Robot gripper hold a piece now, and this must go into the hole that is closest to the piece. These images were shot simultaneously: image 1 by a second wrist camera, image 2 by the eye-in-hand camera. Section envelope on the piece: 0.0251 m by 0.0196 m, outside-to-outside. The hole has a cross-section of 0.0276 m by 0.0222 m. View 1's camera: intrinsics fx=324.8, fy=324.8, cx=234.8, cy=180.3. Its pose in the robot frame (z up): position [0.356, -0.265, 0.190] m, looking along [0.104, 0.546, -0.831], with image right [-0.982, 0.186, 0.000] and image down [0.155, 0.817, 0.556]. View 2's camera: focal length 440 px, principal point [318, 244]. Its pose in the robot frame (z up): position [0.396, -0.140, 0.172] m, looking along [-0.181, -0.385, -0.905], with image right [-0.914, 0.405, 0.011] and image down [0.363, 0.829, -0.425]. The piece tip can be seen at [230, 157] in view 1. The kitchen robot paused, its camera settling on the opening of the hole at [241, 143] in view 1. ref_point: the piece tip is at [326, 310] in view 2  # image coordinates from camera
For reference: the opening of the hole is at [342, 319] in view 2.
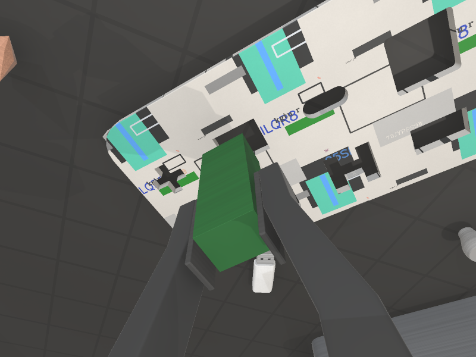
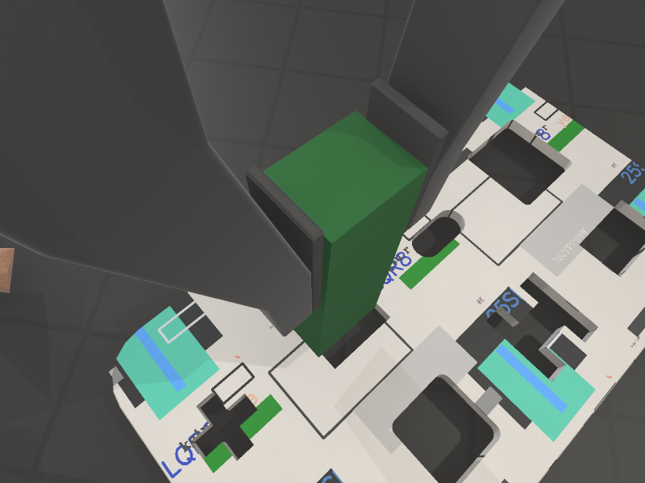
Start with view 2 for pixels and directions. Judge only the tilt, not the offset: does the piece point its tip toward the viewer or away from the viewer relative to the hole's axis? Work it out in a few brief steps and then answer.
If it were straight, the piece would be seen about 17° from end-on
It's seen about 21° from end-on
Its tail end leans 21 - 17 = 4° away from the viewer, so its tip points toward the viewer
So: Toward

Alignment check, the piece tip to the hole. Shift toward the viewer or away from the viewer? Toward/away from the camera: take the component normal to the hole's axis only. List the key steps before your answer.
View 2: tip at [326, 310], hole at [342, 319]
View 1: tip at [230, 157], hole at [241, 143]
Let g be the gap along the axis, d the offset away from view 2's camera, and s the offset to the right in view 2
s ≈ -5.6 mm
In view 2 it looks 2.0 mm out along the axis: 0.27 g + 0.96 d + 0.06 s = 2.0
In view 1 it looks 7.5 mm out along the axis: 0.46 g - 0.81 d + 0.38 s = 7.5
Solving: g = 16.9 mm, d = -2.3 mm
So: Away
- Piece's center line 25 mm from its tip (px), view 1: [232, 180]
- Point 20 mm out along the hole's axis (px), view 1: [242, 160]
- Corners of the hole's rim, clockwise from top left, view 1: [212, 139], [253, 118], [270, 148], [230, 167]
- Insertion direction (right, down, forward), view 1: [0.00, -0.56, 0.83]
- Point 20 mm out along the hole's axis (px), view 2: [345, 303]
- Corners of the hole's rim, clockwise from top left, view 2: [293, 322], [348, 275], [390, 317], [335, 369]
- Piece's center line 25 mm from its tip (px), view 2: [331, 277]
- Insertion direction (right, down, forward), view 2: [-0.01, 0.43, 0.90]
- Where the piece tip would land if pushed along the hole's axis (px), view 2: [325, 323]
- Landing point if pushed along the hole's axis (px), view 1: [231, 143]

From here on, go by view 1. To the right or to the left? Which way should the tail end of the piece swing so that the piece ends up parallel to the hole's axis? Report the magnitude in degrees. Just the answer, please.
2° left

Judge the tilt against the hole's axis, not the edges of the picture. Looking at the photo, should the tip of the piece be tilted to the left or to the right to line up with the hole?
To the right.

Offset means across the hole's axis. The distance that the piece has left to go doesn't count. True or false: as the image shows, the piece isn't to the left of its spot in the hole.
False
